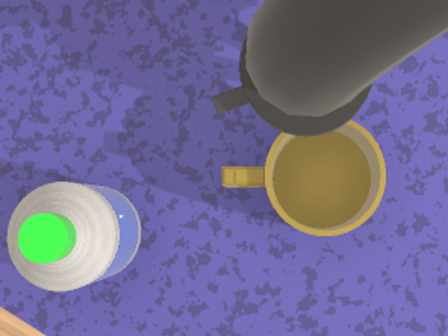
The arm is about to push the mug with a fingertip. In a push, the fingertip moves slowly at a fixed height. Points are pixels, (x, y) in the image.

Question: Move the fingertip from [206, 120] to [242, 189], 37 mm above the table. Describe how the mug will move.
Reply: It slides, and turns counterclockwise by about 20° (seen from above).
